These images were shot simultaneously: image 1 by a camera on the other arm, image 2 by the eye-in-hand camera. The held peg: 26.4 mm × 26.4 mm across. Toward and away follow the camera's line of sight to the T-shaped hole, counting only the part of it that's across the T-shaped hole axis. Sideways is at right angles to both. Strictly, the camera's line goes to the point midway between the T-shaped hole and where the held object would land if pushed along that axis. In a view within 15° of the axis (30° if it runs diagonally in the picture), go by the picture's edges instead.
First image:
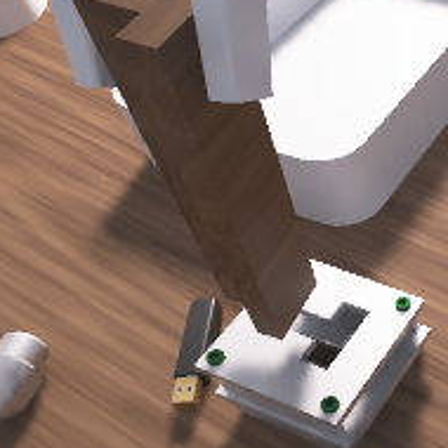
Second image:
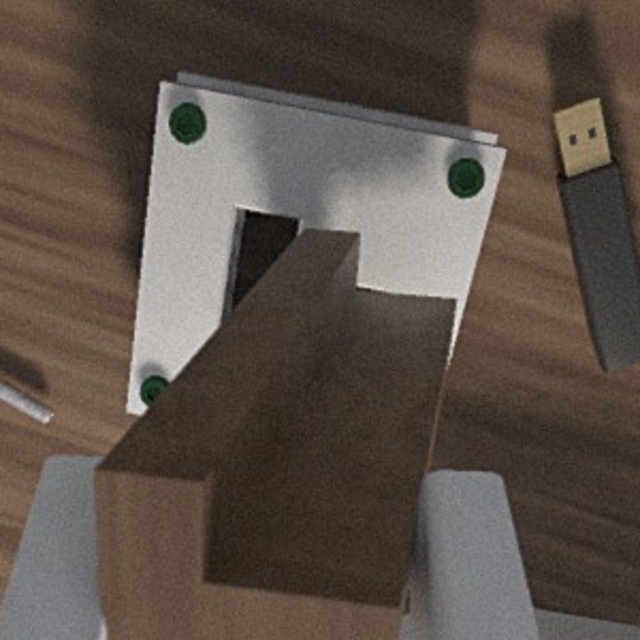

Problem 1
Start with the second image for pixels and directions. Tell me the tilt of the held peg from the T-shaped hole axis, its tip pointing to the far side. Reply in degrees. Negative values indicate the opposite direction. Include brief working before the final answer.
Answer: Tip at (376, 314)
50 mm back along its center line: (334, 414)
If it were straight, that would be at (372, 422)
The difference has a component of 2.0 px to the near side
At about 7.27 px/mm, that's 2.0 / 7.27 = 0.3 mm
Its tail end leans asin(0.3 / 50) = 0° that way
Final answer: 0

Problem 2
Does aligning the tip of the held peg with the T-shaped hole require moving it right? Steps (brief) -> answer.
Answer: Tip at (376, 314), T-shaped hole at (300, 303)
Gap along the axis ≈ 12.7 mm
Pushed straight in, it lands at (377, 294)
Its miss has a component of 75.2 px right
Scale that way ≈ 5.5 px/mm
Offset = 75.2 / 5.5 = 13.7 mm
Final answer: No

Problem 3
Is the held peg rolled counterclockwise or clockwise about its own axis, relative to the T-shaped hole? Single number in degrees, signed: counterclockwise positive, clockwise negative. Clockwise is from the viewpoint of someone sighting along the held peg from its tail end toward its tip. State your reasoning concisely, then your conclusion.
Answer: Across its tip, its midline runs from (300, 307) to (454, 321)
Matched to the T-shaped hole, that would run from (302, 297) to (452, 331)
So it's rolled about 8° counterclockwise
Final answer: 8

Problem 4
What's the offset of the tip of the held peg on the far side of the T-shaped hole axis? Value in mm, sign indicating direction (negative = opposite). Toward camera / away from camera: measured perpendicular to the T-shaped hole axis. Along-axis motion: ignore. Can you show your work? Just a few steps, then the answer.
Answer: The second image: tip at (376, 314), T-shaped hole at (300, 303)
The first image: tip at (265, 300), T-shaped hole at (315, 327)
Let g be the gap along the axis, d the offset away from the second image's camera, and s the offset to the right in the second image
s ≈ 13.7 mm
In the second image it looks -1.6 mm out along the axis: 0.27 g + 0.95 d - 0.12 s = -1.6
In the first image it looks 14.6 mm out along the axis: 0.67 g + 0.48 d + 0.57 s = 14.6
Solving: g = 12.7 mm, d = -3.6 mm
Final answer: -3.6
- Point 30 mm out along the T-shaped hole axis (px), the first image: (288, 269)
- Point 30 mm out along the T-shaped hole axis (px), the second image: (286, 354)
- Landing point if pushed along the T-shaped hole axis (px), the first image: (277, 323)

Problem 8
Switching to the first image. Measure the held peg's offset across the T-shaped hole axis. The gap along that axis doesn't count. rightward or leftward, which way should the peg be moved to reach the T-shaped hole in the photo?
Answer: rightward
